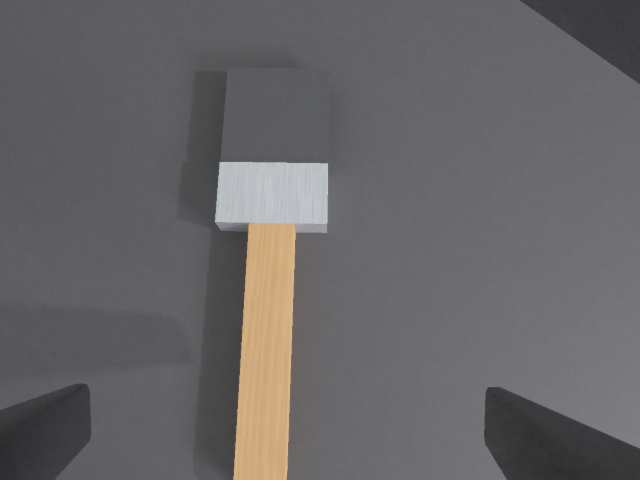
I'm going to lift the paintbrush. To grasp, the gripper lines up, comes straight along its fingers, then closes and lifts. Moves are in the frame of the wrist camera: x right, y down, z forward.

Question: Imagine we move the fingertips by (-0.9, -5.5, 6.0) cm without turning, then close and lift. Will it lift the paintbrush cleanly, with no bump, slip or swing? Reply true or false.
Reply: false

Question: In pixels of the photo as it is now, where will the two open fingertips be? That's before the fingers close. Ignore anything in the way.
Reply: (138, 213) and (408, 214)

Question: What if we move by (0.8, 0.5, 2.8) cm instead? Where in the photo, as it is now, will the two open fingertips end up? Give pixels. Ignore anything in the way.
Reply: (157, 396) and (482, 399)

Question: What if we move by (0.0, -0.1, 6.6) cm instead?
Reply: (167, 351) and (429, 353)

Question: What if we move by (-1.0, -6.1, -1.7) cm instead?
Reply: (13, 166) and (466, 167)

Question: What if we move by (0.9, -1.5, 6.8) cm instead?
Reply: (192, 315) and (451, 317)
